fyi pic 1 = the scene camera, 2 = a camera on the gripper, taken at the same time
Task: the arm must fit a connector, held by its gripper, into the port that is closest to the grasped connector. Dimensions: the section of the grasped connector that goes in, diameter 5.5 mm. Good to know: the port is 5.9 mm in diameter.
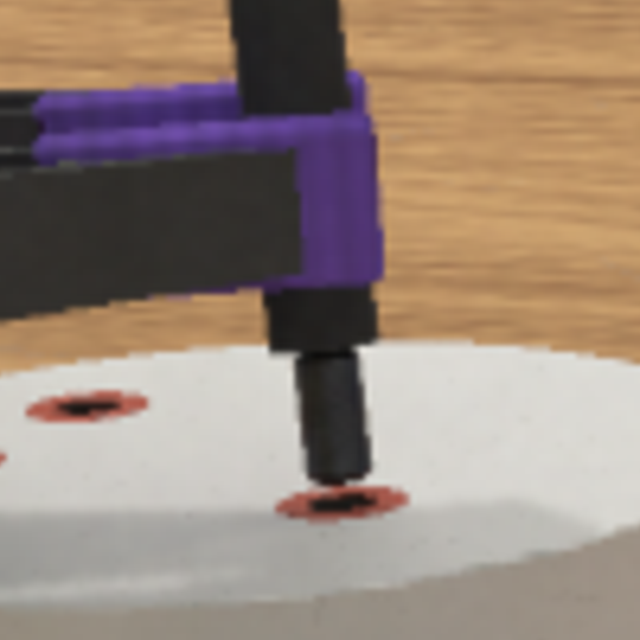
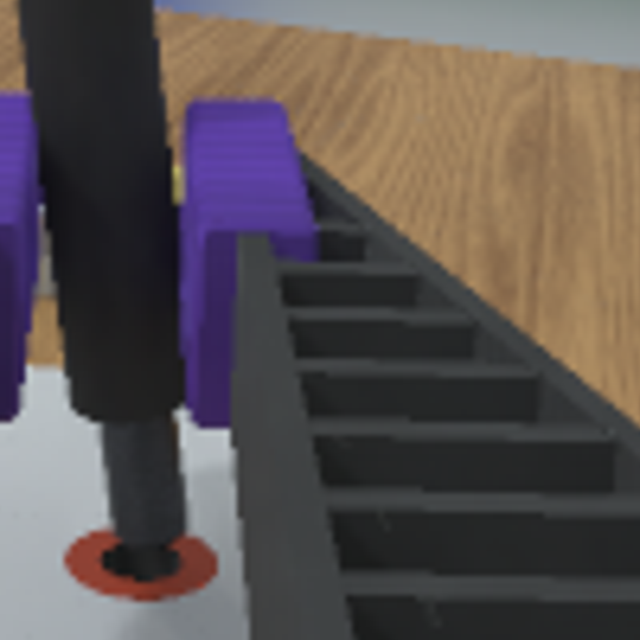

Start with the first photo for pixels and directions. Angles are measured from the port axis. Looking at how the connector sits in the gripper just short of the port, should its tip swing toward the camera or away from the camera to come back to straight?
Its tip should swing 9° away from the camera.

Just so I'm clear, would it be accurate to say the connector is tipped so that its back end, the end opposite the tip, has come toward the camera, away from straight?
No

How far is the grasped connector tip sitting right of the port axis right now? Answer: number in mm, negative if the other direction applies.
0.0
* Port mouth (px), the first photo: (342, 503)
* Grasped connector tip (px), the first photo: (340, 483)
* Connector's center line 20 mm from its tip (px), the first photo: (311, 237)
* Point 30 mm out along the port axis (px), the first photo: (314, 140)
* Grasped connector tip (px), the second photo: (152, 537)
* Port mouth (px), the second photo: (141, 561)
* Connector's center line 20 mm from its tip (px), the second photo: (118, 271)
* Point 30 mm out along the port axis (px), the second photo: (157, 151)
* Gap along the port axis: 1.9 mm
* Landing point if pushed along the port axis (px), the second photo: (151, 561)
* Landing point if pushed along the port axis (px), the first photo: (342, 505)
